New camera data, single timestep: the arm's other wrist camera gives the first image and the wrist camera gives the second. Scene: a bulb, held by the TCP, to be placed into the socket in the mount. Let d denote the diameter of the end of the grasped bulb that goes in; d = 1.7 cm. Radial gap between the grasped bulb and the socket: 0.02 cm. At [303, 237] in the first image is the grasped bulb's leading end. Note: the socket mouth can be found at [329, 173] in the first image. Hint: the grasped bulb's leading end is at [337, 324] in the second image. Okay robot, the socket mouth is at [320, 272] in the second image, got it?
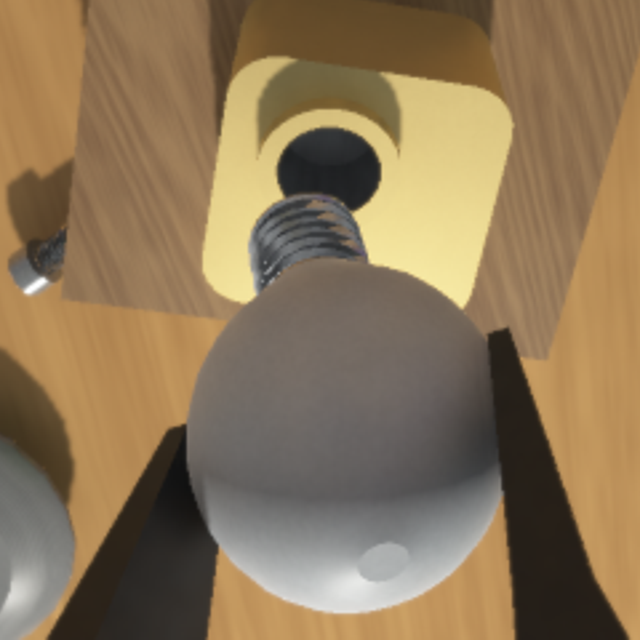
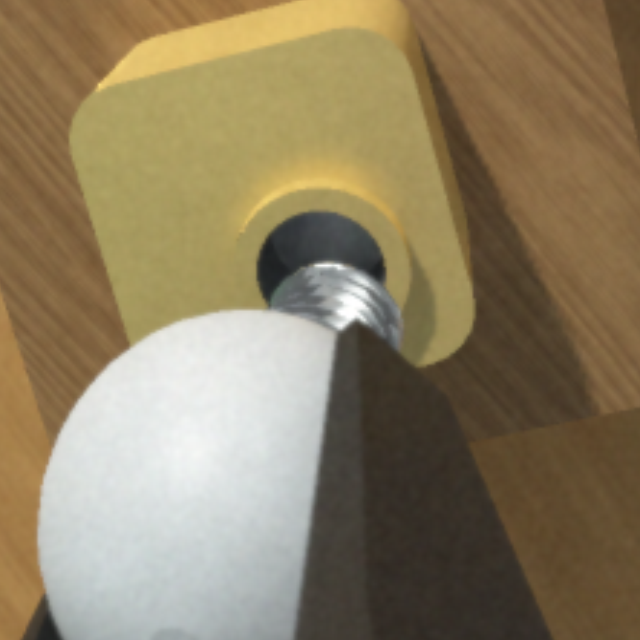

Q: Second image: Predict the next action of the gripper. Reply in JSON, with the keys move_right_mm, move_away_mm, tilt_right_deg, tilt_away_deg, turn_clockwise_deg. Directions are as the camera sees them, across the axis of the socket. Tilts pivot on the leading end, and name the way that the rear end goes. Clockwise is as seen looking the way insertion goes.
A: {"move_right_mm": -3.1, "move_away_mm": 1.8, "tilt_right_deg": 9, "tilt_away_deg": -5, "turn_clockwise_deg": 0}
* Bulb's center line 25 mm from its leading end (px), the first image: [330, 349]
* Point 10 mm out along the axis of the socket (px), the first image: [328, 206]
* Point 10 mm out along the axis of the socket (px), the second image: [315, 302]
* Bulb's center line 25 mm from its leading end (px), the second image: [283, 436]
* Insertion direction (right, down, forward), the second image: [0.09, -0.17, 0.98]
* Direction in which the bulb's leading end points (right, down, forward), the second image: [0.25, -0.23, 0.94]
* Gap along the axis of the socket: 19.0 mm
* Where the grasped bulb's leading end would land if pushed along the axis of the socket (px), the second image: [346, 264]
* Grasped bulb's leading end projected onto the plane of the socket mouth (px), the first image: [307, 171]
